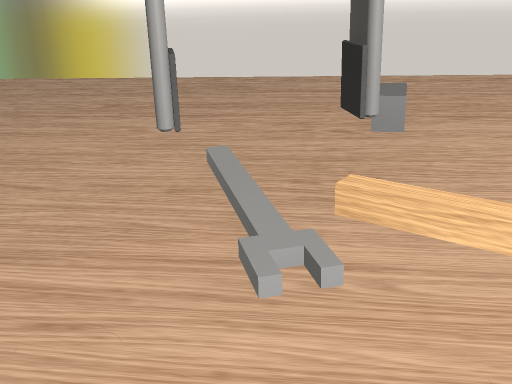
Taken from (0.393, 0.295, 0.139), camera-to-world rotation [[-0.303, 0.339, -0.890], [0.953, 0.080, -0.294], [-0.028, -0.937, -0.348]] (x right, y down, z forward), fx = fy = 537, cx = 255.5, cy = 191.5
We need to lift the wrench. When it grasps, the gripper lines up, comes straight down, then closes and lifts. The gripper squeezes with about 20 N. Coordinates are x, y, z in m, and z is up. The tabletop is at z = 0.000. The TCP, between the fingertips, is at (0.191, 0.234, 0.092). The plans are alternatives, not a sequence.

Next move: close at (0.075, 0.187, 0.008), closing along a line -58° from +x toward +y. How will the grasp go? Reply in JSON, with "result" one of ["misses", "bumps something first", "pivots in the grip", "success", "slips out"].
{"result": "success"}

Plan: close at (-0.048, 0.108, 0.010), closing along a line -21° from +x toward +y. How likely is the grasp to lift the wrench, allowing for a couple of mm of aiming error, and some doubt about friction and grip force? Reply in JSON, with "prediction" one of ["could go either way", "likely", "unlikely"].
{"prediction": "unlikely"}

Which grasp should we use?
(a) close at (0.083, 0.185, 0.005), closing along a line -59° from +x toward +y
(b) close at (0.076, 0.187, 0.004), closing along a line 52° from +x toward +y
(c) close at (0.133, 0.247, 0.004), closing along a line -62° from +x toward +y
(a)

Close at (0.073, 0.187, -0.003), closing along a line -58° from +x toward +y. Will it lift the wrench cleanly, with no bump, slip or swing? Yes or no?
No

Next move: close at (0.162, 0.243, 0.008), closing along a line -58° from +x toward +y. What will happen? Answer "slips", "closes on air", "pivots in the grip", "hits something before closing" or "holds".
pivots in the grip

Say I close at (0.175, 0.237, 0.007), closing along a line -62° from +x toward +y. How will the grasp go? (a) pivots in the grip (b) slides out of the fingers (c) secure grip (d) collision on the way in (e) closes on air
a
